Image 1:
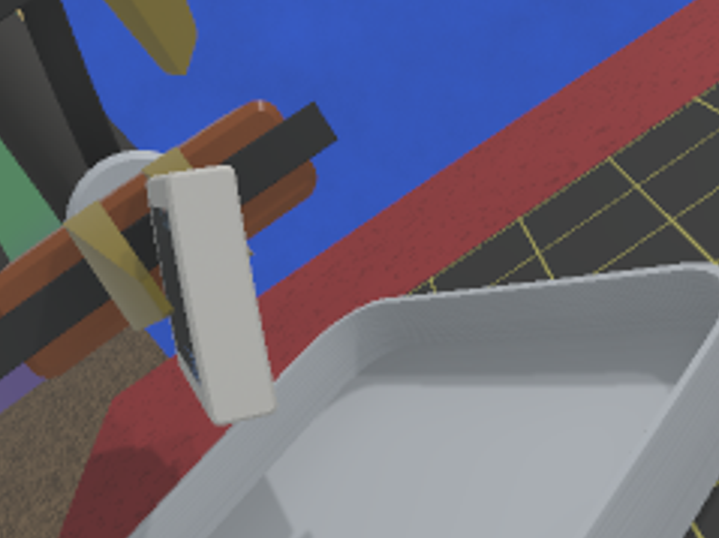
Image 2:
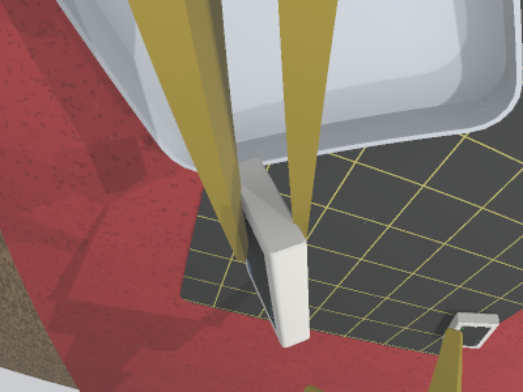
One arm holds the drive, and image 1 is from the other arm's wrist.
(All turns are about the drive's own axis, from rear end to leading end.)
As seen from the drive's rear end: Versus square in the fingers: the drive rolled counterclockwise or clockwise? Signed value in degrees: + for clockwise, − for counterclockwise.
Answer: -25
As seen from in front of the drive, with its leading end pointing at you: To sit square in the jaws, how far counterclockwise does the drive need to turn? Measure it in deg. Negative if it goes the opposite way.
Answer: 25
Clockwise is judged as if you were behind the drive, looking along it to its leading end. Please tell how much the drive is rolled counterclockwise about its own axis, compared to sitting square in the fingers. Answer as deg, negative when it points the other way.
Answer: 25
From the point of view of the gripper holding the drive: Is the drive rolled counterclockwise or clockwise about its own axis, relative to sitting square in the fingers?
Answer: counterclockwise
